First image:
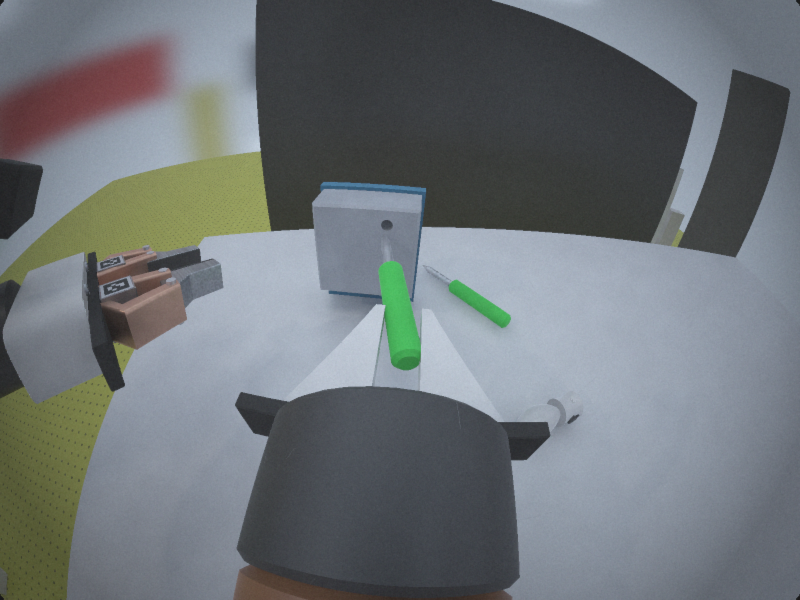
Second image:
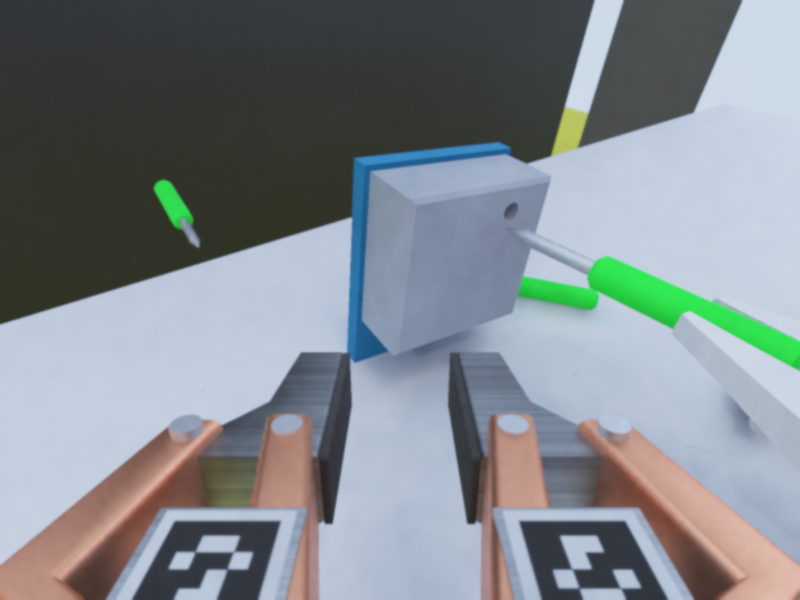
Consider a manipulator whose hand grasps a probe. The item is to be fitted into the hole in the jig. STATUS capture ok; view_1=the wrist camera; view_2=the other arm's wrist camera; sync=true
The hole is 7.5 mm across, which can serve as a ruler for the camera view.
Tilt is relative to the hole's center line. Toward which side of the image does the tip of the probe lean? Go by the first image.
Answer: Left
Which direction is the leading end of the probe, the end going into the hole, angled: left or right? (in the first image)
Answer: left
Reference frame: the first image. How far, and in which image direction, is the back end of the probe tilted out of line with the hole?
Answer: 12° to the right
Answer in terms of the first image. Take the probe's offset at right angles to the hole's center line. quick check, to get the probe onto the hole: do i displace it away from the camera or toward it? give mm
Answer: toward the camera, 6.6 mm
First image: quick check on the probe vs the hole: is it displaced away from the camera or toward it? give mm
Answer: away from the camera, 6.6 mm
